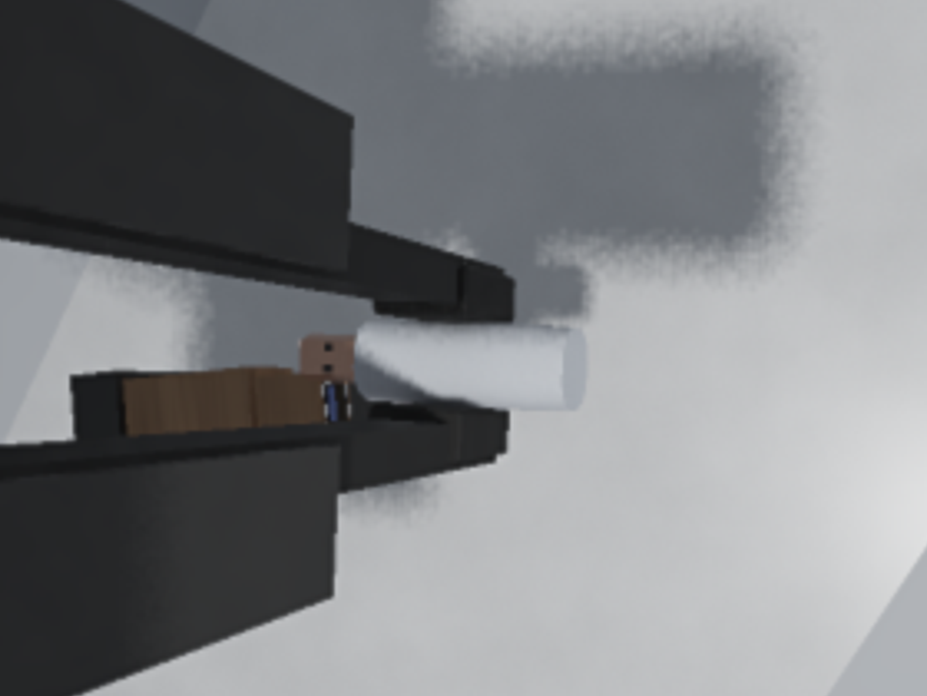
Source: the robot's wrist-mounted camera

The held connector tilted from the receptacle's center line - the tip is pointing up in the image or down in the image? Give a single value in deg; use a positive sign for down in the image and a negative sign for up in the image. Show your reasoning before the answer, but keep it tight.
Tip at (311, 357)
30 mm back along its center line: (472, 364)
If it were straight, that would be at (476, 338)
The difference has a component of 25.8 px down in the image
At about 6.29 px/mm, that's 25.8 / 6.29 = 4.1 mm
Its back end leans asin(4.1 / 30) = 8° that way, so its tip points up in the image
=> -8
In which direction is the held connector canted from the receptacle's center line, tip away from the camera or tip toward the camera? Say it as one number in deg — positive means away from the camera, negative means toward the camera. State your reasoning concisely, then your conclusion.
If it were straight, the held connector would be seen about 60° from end-on
It's seen about 56° from end-on
Its back end leans 60 - 56 = 4° toward the camera, so its tip points away from the camera
=> 4
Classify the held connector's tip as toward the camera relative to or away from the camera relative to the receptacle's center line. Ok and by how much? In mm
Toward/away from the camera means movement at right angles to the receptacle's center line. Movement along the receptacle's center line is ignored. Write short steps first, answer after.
Tip at (311, 357), receptacle at (336, 402)
Gap along the axis ≈ 1.9 mm
Pushed straight in, it lands at (301, 358)
Its miss has a component of 29.7 px toward the camera
Scale that way ≈ 2.92 px/mm
Offset = 29.7 / 2.92 = 10.2 mm
=> 10.2 mm toward
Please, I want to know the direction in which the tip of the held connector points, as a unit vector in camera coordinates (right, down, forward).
[-0.93, -0.05, 0.36]
